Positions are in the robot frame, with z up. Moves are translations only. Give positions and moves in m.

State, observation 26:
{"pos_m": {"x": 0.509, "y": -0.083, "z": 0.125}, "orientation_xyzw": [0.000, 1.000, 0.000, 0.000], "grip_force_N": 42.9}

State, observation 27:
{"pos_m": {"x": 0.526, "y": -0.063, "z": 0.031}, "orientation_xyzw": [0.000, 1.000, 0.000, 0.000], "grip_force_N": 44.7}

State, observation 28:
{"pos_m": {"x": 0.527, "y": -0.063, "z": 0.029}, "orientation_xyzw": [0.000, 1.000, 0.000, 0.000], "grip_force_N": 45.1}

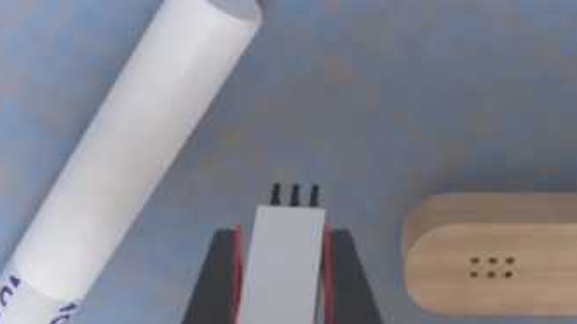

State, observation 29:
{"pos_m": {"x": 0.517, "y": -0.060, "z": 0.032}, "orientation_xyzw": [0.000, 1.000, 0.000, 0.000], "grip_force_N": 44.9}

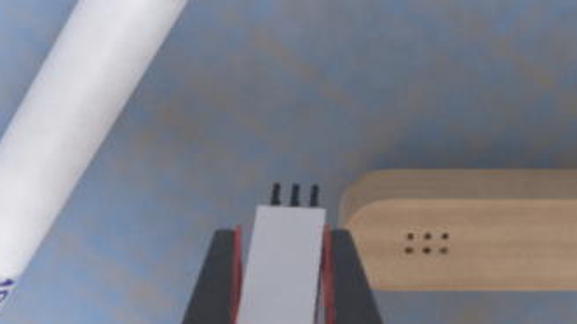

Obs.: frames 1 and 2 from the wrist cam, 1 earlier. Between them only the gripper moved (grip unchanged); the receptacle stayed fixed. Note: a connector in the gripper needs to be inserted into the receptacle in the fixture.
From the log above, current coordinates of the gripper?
{"x": 0.517, "y": -0.060, "z": 0.032}

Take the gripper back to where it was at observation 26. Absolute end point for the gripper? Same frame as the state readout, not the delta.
{"x": 0.509, "y": -0.083, "z": 0.125}

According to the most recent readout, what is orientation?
[0.000, 1.000, 0.000, 0.000]

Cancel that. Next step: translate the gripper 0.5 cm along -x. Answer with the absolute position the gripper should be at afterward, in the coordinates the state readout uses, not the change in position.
{"x": 0.512, "y": -0.060, "z": 0.032}
